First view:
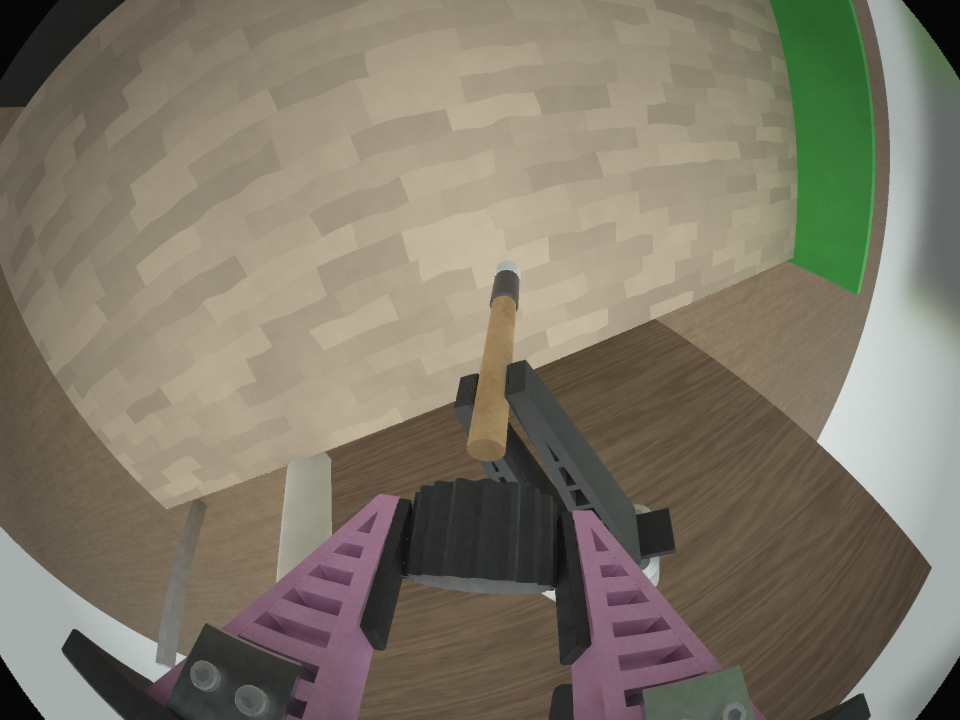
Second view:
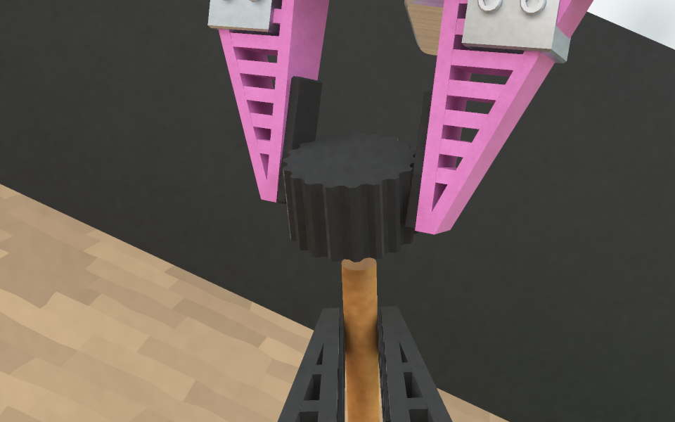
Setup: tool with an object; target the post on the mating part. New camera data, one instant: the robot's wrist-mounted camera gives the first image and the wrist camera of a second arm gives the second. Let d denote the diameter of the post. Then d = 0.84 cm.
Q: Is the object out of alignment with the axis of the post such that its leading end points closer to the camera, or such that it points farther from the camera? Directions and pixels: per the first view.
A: Closer
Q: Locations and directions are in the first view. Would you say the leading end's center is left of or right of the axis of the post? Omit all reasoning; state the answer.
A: Right
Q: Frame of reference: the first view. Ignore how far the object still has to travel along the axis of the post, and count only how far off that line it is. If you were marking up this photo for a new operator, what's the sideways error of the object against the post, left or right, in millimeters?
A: Right, 1.4 mm
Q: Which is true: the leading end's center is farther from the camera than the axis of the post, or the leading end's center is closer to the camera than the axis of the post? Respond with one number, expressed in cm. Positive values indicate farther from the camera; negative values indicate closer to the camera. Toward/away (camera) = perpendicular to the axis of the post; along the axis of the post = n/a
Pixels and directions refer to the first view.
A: 0.45
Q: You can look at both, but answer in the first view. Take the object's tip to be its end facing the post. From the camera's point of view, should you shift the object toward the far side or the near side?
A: The near side
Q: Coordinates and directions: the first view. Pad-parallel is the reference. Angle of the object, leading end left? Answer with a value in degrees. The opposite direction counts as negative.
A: 0
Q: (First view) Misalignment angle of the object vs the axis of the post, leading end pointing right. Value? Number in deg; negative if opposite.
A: -2
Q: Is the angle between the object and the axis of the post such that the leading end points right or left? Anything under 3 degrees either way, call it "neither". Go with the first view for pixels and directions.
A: neither
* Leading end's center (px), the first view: [485, 506]
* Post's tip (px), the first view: [485, 450]
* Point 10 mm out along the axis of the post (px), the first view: [480, 490]
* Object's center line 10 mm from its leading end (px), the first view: [481, 551]
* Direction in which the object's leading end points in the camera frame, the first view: [0.08, -0.74, 0.66]
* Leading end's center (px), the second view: [353, 227]
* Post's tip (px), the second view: [358, 262]
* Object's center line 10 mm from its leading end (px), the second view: [351, 188]
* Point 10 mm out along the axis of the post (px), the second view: [357, 224]
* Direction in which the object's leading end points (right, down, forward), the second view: [0.06, 0.88, 0.47]
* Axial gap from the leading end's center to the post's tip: 1.11 cm
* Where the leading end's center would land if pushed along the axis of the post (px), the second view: [355, 271]
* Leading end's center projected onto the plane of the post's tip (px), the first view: [490, 462]
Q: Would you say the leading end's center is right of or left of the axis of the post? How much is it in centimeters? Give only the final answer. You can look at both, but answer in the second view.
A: 0.09 cm left
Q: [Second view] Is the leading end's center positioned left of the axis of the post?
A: Yes
